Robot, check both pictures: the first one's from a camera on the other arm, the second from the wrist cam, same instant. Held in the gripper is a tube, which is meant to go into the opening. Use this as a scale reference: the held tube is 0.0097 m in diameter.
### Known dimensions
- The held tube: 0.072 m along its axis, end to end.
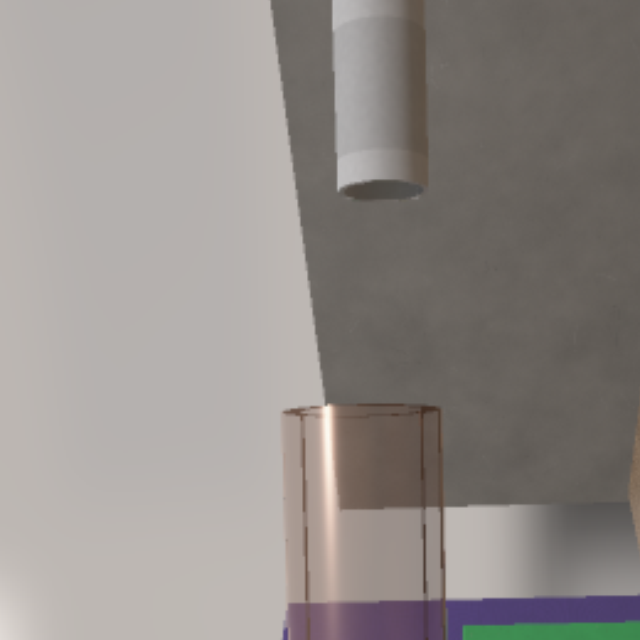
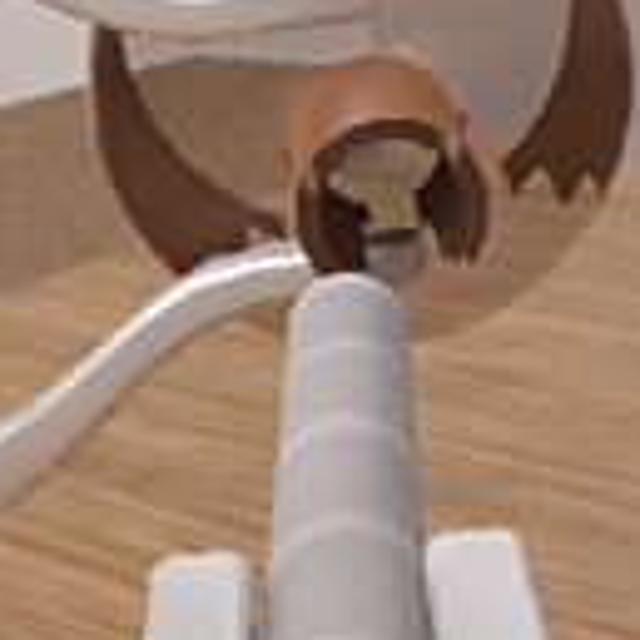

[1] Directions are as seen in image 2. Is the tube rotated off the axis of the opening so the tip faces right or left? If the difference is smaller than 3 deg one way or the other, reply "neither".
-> neither
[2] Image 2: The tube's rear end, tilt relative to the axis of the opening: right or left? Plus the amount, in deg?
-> left, 2 deg
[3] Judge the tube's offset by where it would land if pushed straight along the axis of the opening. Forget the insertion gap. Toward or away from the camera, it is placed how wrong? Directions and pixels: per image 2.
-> Too far away from the camera
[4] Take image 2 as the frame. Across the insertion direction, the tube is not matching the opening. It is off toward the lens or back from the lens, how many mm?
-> Back from the lens, 3 mm.
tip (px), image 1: x=383, y=191
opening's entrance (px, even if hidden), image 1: x=361, y=410
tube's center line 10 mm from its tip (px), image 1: x=380, y=94
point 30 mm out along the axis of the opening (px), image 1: x=355, y=140
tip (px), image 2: x=348, y=329
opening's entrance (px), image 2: x=392, y=213
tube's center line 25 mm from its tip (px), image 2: x=348, y=440
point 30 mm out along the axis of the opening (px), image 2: x=414, y=311
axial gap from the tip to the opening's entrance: 23 mm
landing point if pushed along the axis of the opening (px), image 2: x=339, y=253
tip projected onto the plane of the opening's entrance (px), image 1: x=388, y=406
